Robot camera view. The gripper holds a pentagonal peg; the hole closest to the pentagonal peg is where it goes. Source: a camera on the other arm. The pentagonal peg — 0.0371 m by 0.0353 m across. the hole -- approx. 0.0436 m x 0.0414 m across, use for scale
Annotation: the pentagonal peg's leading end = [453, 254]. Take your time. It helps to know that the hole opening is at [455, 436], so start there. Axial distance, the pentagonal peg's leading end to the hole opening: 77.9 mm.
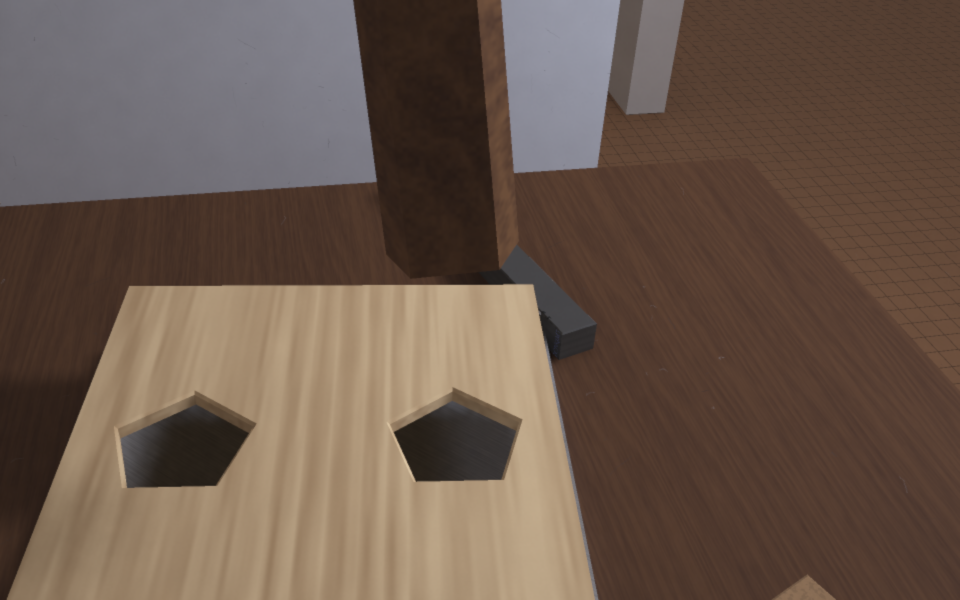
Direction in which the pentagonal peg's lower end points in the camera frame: [0.09, 0.92, 0.37]
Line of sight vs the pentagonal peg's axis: 71 deg
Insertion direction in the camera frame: [-0.05, 0.80, 0.60]
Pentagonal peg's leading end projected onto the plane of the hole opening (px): [446, 454]
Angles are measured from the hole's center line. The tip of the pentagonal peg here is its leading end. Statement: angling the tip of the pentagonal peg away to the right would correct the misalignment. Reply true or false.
false
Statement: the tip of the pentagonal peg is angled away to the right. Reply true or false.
true
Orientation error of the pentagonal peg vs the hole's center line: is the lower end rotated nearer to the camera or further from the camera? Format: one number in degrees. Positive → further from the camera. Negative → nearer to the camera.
-15
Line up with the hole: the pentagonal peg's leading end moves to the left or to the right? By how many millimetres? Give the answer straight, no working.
2.9 mm right
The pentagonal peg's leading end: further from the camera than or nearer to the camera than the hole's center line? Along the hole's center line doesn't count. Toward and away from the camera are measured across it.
Nearer
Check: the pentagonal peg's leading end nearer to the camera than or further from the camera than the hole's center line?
Nearer
